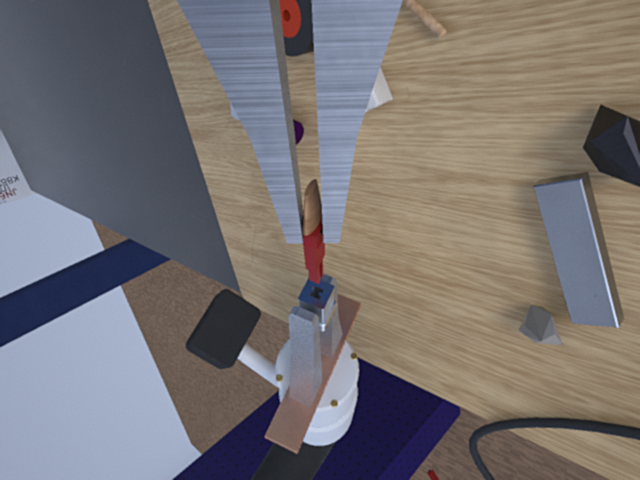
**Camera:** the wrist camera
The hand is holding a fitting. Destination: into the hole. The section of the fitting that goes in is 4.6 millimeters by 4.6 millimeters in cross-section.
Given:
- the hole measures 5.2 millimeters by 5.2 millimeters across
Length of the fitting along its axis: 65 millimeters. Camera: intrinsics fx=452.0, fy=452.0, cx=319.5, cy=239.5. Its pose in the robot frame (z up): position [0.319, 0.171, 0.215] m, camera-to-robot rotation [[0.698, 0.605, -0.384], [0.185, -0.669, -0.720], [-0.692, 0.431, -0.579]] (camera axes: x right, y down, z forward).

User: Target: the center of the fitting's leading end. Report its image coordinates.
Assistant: (316, 277)

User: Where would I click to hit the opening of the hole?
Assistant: (316, 292)

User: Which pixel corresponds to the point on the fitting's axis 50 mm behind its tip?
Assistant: (312, 214)

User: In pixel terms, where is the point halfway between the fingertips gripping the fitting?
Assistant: (313, 229)

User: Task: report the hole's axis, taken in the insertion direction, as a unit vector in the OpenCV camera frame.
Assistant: [0.01, 0.53, 0.85]

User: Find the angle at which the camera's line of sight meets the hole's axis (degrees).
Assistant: 25°

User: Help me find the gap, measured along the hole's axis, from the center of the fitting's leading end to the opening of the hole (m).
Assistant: 0.0149 m

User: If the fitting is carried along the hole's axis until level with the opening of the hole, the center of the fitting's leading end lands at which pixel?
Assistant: (316, 292)

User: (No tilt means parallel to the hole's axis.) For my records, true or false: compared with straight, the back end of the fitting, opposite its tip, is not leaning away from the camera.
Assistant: True

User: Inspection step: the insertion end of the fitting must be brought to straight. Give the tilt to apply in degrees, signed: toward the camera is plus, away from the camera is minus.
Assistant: 3°

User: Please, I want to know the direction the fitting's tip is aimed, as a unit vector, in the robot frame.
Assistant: [-0.03, -0.95, -0.31]

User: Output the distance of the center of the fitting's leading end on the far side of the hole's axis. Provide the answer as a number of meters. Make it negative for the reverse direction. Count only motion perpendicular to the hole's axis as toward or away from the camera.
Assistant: -0.0002

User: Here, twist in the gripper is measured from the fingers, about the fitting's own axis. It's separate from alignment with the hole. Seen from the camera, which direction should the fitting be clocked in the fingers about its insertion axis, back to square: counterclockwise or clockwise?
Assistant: counterclockwise

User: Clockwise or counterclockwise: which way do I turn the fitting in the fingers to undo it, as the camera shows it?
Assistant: counterclockwise
